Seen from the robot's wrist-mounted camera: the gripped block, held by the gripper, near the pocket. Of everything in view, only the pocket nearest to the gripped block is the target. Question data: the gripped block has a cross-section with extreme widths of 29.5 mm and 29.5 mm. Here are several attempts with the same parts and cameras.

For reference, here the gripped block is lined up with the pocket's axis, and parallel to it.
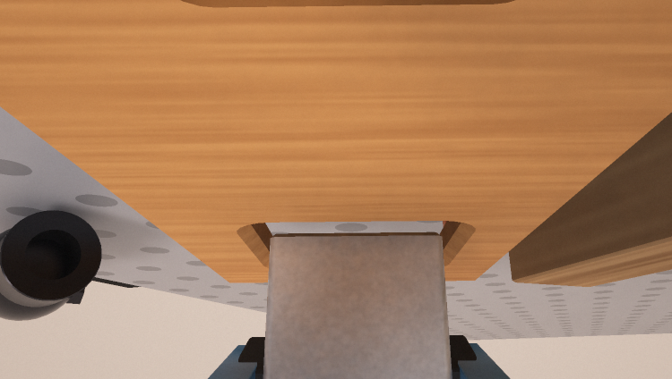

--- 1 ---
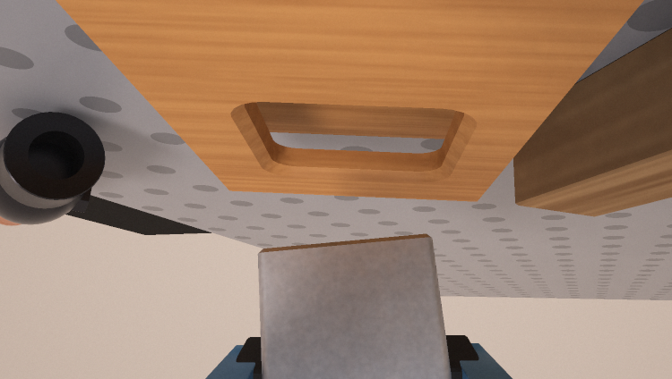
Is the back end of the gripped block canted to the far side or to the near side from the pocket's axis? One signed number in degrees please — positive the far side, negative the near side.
-1
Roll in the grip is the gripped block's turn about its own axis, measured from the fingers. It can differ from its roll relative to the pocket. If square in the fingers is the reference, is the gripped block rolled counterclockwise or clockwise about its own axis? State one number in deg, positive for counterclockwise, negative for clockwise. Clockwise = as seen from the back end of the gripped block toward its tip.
0
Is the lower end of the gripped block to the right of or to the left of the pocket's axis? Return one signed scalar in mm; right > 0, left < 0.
0
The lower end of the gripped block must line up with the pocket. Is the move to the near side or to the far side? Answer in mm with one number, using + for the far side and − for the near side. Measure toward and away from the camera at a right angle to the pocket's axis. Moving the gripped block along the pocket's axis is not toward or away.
-7
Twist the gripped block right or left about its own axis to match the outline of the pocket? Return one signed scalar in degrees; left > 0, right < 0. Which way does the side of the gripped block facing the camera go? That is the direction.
1
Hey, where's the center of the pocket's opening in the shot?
[354, 149]
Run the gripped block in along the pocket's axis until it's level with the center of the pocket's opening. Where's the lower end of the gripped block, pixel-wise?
[351, 161]

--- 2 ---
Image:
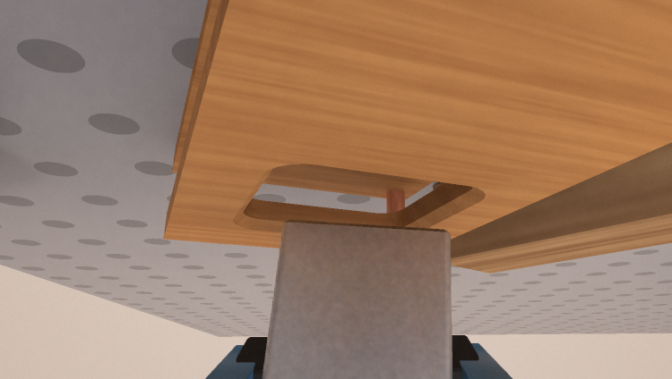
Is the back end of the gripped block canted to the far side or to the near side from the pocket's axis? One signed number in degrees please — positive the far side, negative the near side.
-5
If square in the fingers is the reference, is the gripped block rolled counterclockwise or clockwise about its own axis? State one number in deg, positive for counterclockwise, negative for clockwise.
0
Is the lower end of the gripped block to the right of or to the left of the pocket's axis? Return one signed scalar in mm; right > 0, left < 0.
3
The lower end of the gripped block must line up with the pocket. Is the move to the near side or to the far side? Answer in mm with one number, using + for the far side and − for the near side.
-5
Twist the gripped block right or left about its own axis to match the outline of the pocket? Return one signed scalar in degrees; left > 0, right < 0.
-22
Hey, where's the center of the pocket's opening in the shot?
[350, 211]
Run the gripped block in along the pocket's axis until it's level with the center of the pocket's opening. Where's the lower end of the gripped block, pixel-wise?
[364, 217]

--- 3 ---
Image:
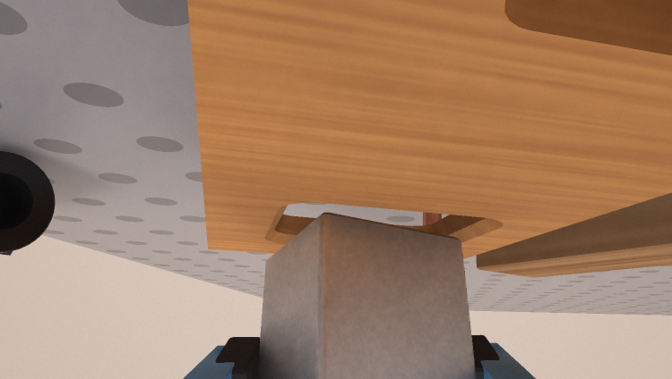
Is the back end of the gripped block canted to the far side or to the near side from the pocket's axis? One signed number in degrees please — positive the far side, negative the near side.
-10
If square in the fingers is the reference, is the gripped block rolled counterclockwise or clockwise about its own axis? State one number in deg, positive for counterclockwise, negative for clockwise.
-28
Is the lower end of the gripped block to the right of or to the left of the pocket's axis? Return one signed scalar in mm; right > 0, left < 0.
-3
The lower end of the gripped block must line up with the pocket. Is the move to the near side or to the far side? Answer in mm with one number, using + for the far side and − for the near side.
-1
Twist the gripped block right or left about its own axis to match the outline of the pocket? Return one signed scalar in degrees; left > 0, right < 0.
13
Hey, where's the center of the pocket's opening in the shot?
[373, 233]
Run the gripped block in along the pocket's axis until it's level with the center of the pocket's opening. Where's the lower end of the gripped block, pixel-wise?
[359, 233]

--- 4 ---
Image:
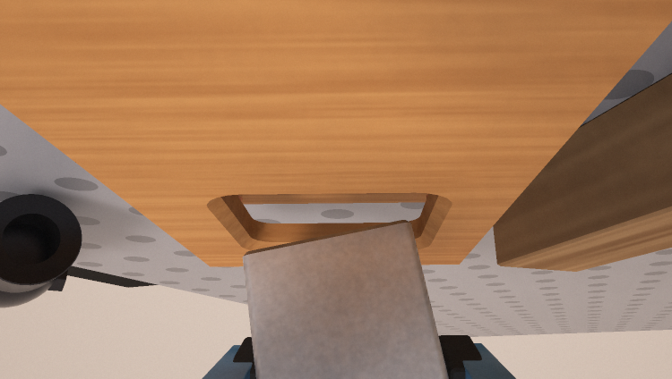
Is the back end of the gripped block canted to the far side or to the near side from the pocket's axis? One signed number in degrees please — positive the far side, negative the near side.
-1
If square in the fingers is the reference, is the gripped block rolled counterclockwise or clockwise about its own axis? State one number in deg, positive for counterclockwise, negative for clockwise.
3
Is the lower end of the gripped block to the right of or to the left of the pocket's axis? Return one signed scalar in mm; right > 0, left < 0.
0
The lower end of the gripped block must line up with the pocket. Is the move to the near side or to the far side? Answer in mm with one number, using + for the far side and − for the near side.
-4
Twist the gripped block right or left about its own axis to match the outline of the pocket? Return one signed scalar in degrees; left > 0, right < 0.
-3
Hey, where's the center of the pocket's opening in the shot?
[333, 228]
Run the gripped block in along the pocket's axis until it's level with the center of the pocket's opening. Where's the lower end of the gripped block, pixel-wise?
[333, 233]

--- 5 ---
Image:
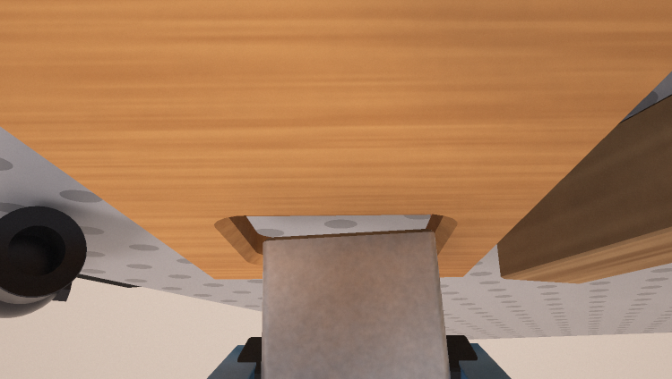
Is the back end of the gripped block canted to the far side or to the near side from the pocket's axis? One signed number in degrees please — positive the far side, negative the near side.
0
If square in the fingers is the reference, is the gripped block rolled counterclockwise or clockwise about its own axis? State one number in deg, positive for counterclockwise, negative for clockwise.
1
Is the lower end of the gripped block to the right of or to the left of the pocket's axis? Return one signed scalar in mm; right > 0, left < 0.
2
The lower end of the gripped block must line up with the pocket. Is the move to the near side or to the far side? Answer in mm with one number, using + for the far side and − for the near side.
-2
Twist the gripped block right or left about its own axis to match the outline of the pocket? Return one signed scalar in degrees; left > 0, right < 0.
-1
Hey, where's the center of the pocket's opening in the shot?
[338, 245]
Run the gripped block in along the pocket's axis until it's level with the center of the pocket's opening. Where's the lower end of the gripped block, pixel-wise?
[351, 247]
